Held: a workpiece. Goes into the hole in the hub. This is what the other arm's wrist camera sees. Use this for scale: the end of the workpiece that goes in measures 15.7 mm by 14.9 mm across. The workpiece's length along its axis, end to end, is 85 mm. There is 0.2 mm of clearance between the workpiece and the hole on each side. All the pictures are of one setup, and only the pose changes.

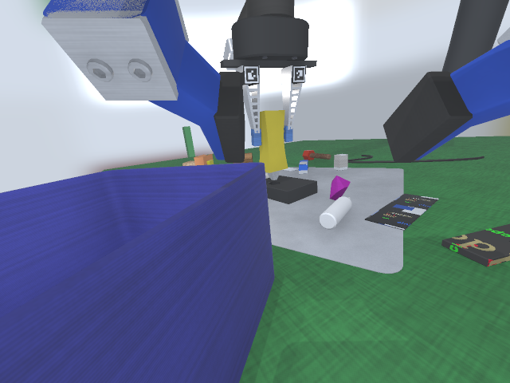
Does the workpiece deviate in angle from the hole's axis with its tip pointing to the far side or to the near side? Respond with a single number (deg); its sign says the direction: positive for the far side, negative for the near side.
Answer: 0
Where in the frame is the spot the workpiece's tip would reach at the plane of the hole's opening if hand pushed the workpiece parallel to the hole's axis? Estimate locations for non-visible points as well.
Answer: (274, 183)
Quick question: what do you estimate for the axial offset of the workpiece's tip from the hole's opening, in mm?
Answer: 4.9

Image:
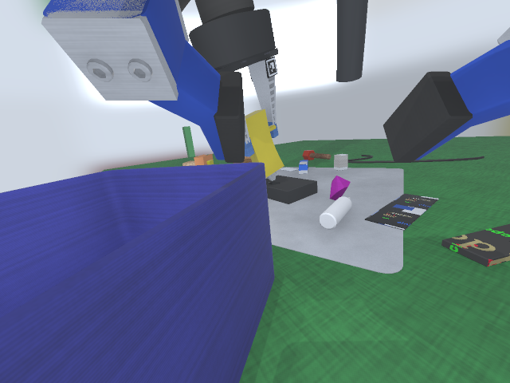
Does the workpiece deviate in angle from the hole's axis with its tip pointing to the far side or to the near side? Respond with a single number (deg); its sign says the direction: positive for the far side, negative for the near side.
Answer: +14
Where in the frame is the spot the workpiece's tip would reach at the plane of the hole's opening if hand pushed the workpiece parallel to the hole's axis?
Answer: (273, 184)
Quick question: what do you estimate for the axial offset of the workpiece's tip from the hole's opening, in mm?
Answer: 6.2
